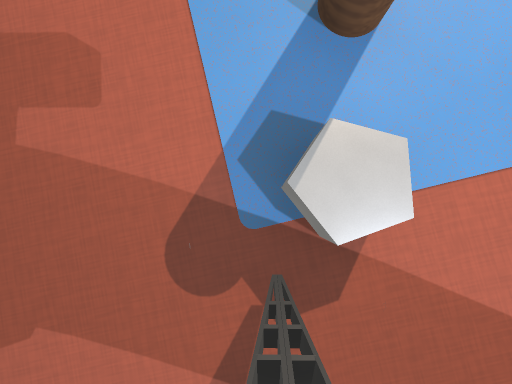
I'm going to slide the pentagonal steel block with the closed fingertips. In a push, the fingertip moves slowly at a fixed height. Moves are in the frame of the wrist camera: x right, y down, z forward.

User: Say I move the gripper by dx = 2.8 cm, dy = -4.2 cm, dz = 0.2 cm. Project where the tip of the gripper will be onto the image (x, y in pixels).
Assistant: (321, 210)

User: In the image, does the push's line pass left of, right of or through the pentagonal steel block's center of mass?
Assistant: Through it

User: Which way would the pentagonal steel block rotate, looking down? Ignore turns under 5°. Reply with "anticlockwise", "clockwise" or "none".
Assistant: none

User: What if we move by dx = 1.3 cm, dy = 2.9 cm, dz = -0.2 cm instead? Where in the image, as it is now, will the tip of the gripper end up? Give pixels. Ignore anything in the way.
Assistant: (298, 327)

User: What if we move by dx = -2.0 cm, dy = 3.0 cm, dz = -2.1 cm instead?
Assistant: (242, 351)

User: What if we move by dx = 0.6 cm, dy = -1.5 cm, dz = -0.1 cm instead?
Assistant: (286, 254)

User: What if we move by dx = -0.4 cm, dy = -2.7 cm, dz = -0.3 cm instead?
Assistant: (269, 235)
